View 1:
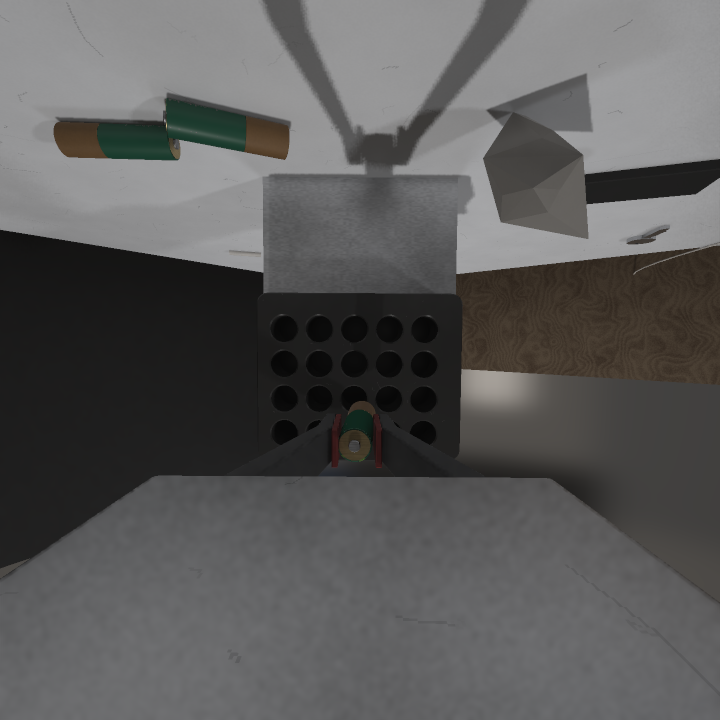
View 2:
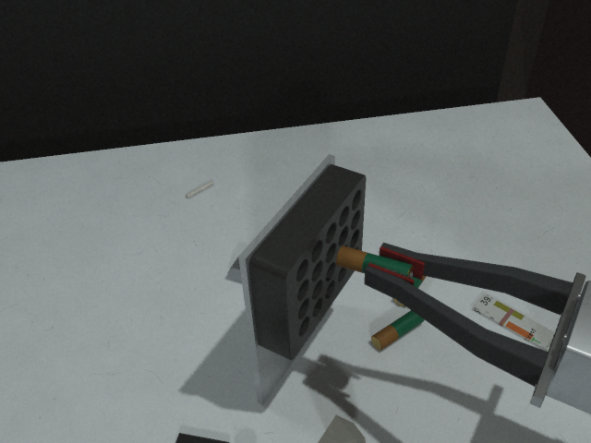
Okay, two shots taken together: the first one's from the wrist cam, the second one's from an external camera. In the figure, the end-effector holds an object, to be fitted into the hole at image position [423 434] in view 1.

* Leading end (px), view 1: (362, 413)
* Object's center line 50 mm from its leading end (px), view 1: (354, 445)
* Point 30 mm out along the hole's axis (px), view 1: (433, 449)
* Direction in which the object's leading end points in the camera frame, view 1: [0.07, -0.12, 0.99]
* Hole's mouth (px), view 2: (302, 270)
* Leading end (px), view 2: (339, 255)
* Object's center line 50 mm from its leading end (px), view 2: (409, 275)
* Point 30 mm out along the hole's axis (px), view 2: (344, 287)
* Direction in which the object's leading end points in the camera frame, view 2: [-0.89, -0.24, 0.38]
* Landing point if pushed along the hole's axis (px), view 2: (327, 251)
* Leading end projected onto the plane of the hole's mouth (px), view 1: (362, 410)
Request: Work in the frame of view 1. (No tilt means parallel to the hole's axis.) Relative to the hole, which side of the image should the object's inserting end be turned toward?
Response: Left
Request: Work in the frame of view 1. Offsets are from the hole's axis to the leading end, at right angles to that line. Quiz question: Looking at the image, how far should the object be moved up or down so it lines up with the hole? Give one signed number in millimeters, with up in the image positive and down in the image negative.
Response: -13.4 mm
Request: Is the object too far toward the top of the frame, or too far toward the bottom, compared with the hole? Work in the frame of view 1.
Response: Too far toward the top
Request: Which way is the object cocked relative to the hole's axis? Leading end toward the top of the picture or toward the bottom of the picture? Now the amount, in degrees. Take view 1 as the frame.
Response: Up, 3°
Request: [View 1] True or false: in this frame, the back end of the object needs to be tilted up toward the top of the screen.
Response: True
